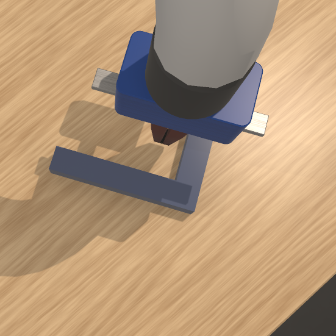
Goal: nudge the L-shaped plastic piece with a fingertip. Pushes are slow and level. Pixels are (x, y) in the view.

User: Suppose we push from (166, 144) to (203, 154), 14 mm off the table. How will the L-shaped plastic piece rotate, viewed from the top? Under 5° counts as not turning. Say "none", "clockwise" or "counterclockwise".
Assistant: clockwise

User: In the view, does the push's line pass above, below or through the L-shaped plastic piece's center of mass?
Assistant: Above it

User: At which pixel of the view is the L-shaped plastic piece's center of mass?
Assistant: (155, 162)
